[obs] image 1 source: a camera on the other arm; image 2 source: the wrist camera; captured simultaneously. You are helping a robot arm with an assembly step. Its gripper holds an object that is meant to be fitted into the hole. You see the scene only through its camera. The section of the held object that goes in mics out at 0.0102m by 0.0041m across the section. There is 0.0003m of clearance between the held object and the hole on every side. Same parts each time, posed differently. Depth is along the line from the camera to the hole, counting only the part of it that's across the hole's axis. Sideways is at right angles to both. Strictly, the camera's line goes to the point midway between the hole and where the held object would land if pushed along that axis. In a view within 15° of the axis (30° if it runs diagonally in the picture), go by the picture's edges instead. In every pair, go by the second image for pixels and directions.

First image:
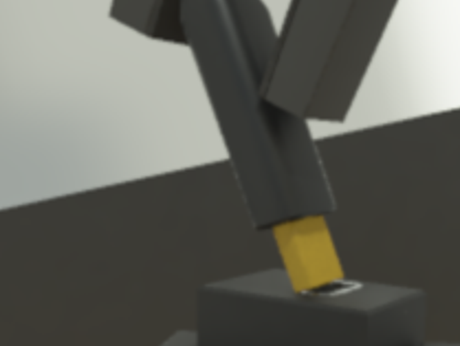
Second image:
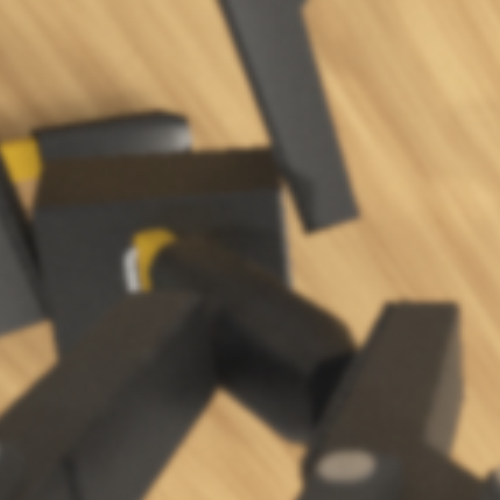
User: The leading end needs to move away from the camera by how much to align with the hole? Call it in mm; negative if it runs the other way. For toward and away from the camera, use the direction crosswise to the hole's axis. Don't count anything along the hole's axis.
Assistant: 3
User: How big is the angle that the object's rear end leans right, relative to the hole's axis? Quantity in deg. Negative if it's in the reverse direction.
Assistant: 21
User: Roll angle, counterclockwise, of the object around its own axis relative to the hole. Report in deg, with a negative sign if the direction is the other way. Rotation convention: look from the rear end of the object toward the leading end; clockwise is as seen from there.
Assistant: 0
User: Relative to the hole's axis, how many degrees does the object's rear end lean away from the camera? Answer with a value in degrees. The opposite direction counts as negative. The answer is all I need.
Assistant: -5
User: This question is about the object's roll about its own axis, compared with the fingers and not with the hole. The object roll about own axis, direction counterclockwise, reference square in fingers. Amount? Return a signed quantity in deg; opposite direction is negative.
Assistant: 2
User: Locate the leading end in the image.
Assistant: [155, 268]
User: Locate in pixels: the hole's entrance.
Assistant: [157, 290]

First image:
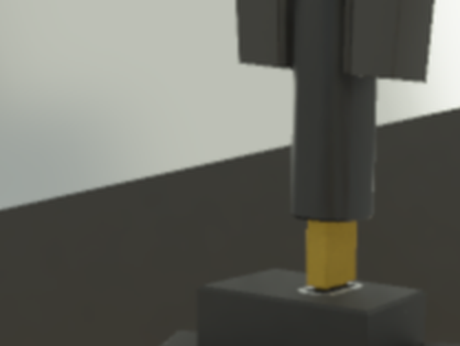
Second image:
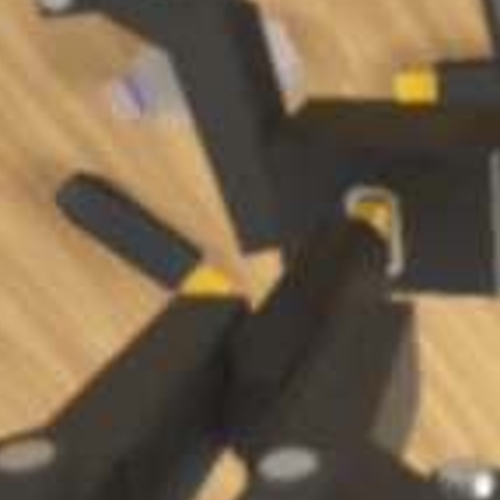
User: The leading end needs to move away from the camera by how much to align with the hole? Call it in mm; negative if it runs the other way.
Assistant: 0
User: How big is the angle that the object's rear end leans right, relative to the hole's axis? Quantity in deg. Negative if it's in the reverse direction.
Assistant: 0
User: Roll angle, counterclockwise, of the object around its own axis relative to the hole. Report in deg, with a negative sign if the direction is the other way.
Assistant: 0
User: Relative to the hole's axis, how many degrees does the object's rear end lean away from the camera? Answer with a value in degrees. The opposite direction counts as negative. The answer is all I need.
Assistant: 0
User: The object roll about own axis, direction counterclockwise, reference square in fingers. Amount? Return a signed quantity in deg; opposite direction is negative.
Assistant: 0
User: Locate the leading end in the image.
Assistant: [372, 235]
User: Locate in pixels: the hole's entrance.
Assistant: [374, 232]

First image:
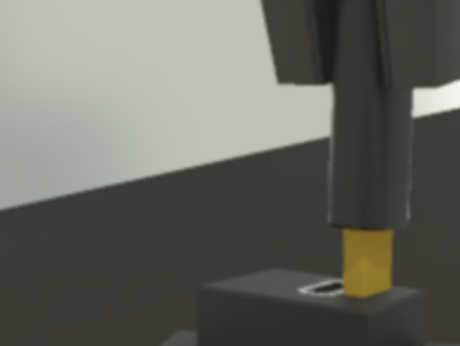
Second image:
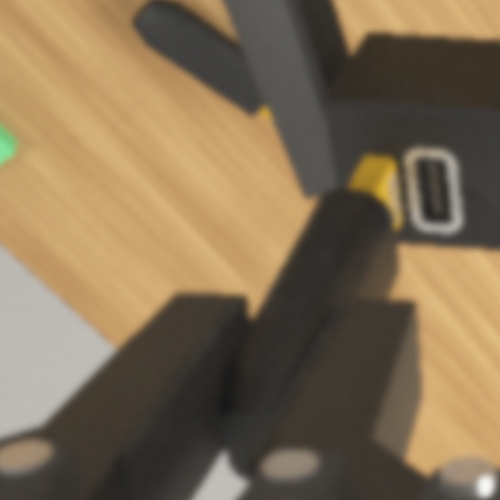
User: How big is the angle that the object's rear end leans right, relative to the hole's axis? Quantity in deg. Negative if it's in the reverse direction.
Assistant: 1
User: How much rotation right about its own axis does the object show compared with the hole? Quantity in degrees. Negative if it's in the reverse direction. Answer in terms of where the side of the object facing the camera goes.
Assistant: 0
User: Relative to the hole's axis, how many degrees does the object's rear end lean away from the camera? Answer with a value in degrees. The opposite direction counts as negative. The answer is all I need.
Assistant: 0
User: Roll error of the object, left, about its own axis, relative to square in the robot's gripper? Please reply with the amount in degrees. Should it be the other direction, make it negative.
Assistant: 0
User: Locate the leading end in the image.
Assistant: [382, 188]
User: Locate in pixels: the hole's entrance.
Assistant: [433, 191]

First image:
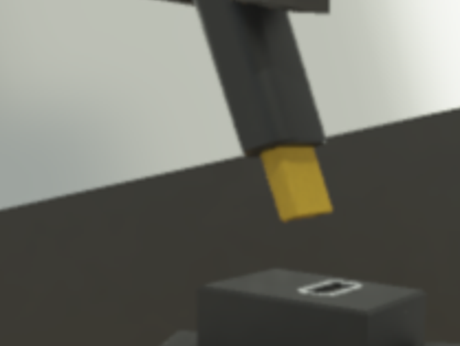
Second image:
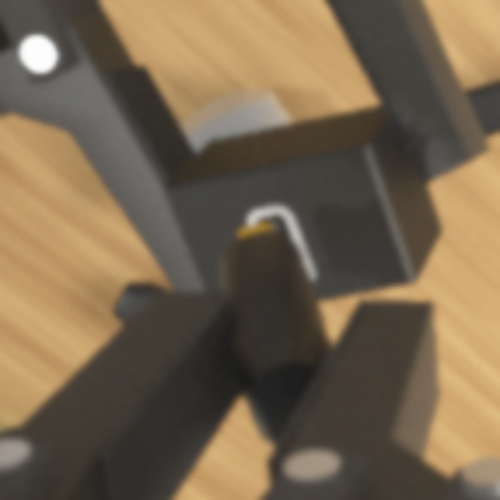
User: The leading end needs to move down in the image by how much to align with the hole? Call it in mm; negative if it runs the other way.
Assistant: 4
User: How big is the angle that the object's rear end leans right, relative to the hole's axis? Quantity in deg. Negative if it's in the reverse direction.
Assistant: 21
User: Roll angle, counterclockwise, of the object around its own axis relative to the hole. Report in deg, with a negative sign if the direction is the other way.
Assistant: -1
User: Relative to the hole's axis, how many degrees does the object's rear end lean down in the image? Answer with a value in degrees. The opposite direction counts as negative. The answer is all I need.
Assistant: -4
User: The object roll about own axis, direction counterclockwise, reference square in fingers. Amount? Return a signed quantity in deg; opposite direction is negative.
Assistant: 14
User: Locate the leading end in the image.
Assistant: [265, 259]
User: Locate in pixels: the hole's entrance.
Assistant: [281, 249]
